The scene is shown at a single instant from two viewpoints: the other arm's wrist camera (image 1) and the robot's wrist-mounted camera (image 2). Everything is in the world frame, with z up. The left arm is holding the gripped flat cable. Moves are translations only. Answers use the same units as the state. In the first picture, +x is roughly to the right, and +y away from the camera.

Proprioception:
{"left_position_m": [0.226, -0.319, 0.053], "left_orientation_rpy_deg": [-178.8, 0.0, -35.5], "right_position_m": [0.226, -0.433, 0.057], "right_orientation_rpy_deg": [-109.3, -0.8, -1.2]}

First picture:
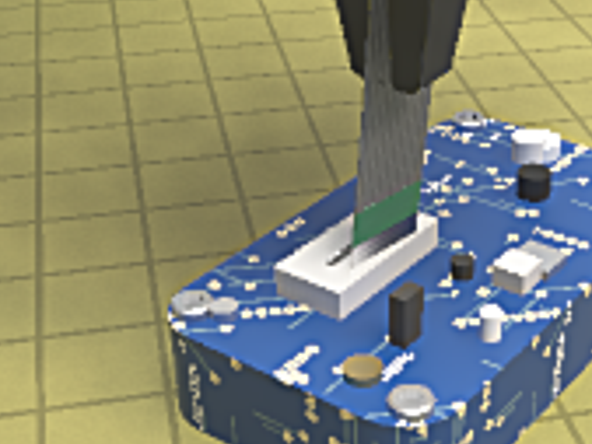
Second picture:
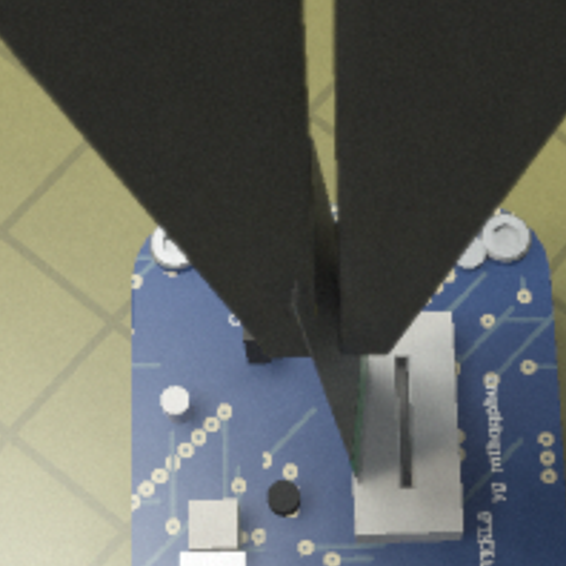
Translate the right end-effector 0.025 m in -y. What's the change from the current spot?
[0.000, -0.025, 0.000]
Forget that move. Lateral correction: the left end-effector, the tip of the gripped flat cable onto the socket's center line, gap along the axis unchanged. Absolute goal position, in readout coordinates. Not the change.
[0.222, -0.316, 0.053]
